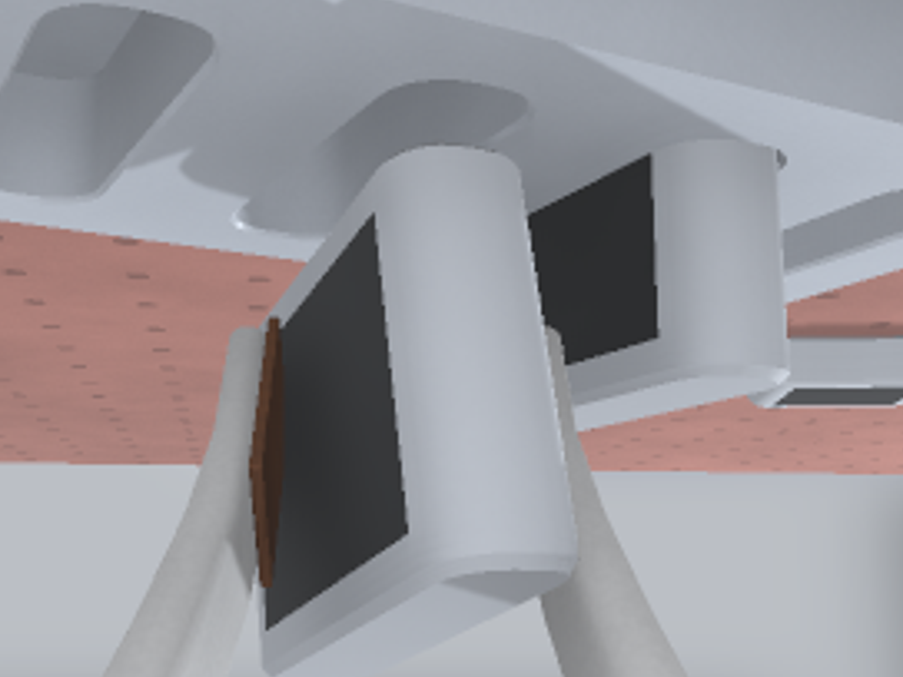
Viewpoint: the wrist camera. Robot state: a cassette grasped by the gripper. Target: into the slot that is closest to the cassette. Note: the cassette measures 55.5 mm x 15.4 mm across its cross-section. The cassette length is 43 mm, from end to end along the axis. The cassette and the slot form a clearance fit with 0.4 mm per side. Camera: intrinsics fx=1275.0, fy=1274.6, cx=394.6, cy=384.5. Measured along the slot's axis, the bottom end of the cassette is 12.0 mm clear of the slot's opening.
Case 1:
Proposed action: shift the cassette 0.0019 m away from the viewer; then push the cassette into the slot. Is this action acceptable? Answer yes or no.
No. Tilt the cassette's tail end 5 degrees to the left and 12 degrees away from the viewer, pivoting on its leading end. Turn it 3 degrees clockwise, as seen from its tail end. Then make that move, and slide it straight in.
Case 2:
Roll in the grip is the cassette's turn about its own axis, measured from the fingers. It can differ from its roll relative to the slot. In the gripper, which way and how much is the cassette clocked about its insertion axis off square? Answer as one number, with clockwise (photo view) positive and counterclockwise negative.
24°
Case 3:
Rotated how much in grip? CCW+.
-24°
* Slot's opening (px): (364, 174)
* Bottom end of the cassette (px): (364, 266)
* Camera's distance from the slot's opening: 15.4 cm
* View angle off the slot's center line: 70 degrees
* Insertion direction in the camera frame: [0.00, -0.98, 0.18]
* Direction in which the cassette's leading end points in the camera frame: [-0.10, -0.92, 0.37]
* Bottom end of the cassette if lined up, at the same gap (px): (364, 271)
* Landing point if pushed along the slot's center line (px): (364, 168)
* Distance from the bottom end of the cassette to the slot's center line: 0.0019 m
